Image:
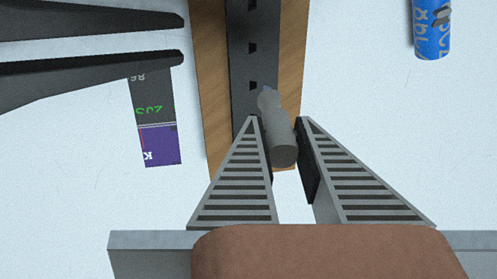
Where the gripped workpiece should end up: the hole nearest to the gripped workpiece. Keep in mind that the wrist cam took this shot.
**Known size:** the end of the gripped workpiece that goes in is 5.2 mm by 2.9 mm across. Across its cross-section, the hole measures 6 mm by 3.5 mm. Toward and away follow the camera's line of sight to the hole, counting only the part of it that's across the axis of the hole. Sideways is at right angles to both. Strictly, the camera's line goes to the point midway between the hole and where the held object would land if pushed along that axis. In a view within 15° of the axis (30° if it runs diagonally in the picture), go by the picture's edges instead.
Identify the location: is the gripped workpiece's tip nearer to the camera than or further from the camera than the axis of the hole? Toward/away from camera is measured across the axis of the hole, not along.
Further
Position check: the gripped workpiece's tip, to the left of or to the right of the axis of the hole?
Left
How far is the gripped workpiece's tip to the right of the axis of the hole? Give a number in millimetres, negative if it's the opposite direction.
-1.6
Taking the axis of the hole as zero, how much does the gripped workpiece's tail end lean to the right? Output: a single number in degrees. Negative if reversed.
-5.0
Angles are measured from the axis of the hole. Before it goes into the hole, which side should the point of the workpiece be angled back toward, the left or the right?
It should be angled back toward the left.
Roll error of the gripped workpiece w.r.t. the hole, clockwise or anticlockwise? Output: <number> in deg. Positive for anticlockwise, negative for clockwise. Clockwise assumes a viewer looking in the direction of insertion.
-5.8
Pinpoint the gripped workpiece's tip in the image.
[266, 90]
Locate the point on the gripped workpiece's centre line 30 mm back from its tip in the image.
[278, 140]
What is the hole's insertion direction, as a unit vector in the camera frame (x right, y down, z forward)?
[-0.09, -0.63, 0.77]
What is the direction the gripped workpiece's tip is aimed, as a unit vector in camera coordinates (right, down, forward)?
[0.00, -0.64, 0.77]
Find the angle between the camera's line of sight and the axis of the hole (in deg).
30.0 degrees
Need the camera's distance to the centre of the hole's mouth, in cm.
17.7 cm
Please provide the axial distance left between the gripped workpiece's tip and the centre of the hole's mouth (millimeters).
29.5 mm
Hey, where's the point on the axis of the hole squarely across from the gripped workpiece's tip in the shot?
[267, 82]
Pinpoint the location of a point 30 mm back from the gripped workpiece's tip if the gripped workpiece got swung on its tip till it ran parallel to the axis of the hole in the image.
[286, 139]
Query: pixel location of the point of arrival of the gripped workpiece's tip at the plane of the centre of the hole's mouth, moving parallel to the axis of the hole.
[252, 55]
